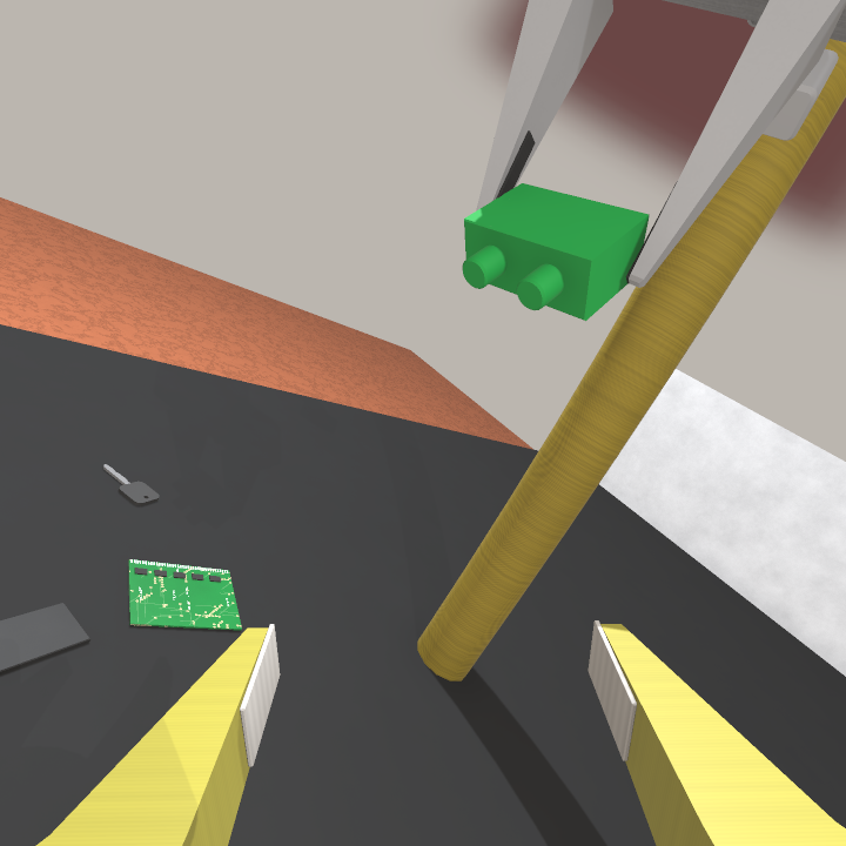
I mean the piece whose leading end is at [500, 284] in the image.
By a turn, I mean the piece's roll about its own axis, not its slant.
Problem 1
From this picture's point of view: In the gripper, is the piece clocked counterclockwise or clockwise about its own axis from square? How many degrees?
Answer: Counterclockwise, 10°
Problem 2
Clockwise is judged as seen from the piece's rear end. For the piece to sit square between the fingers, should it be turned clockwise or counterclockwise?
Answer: Counterclockwise
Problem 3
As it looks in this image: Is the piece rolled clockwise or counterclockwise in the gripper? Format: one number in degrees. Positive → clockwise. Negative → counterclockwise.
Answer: -10
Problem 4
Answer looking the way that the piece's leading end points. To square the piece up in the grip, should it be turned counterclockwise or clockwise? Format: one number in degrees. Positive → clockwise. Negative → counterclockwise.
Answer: -10
